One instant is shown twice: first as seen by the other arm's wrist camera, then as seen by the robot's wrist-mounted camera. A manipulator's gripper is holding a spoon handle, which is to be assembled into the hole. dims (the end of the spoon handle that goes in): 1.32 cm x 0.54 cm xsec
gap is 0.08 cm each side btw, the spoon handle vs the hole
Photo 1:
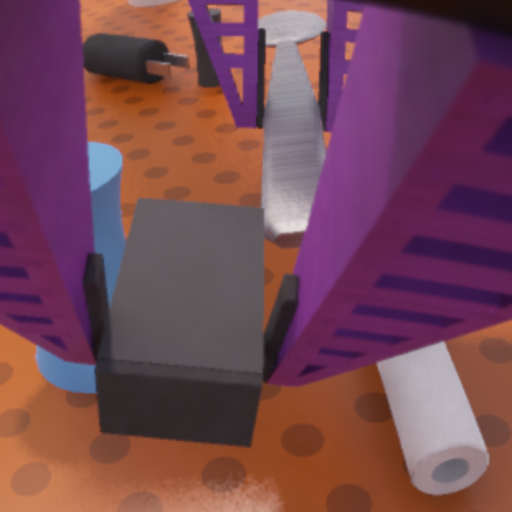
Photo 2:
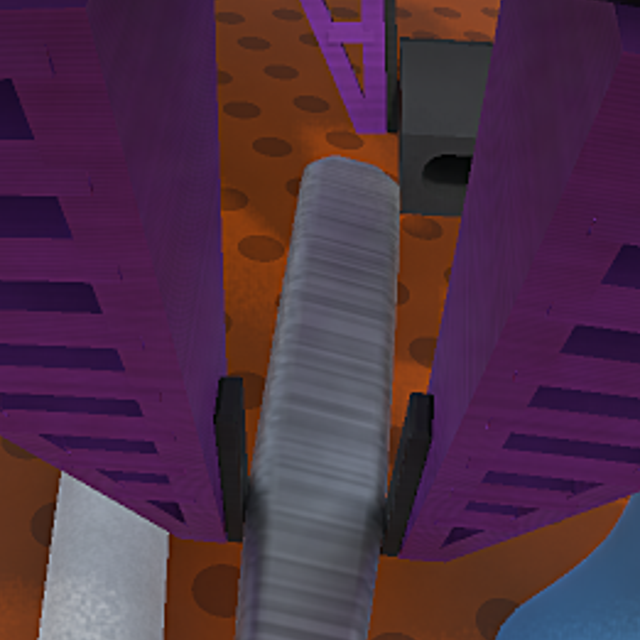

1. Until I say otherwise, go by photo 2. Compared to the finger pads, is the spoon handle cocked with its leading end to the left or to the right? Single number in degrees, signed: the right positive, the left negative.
1
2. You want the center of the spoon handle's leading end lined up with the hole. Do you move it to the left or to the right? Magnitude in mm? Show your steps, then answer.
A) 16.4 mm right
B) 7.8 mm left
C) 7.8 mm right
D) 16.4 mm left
Leading end at (353, 169), hole at (476, 179)
Gap along the axis ≈ 0.3 mm
Pushed straight in, it lands at (353, 169)
Its miss has a component of 122.8 px to the left
Scale that way ≈ 7.47 px/mm
Offset = 122.8 / 7.47 = 16.4 mm
Answer: A
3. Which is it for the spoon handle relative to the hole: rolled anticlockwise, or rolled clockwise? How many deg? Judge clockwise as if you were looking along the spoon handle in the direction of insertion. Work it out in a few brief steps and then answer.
Across its leading end, its midline runs from (324, 162) to (381, 177)
Matched to the hole, that would run from (324, 168) to (382, 171)
So it's rolled about 15° clockwise
Answer: Clockwise, 15 degrees
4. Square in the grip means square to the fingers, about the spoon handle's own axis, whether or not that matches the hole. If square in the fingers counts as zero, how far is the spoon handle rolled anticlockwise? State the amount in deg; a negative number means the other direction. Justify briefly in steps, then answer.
Across its leading end, its midline runs from (324, 162) to (381, 177)
Square in the fingers, that would run from (324, 167) to (382, 172)
So it's rolled about 12° clockwise
Answer: -12
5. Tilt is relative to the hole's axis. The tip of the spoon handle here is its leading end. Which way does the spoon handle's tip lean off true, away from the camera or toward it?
Toward
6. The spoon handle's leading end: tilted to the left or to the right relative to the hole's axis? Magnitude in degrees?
Right, 2 degrees
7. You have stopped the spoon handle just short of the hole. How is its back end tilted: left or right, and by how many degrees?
Left, 2°
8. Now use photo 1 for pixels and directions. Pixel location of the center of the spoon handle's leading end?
(299, 239)
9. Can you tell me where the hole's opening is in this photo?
(199, 233)
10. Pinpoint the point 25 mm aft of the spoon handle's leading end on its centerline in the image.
(295, 171)
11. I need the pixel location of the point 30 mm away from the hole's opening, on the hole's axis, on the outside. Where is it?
(210, 147)
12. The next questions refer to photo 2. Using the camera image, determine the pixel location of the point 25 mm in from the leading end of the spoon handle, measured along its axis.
(341, 280)
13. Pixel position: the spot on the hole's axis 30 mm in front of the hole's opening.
(492, 305)
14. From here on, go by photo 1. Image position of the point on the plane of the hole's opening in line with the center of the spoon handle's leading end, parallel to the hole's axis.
(299, 240)
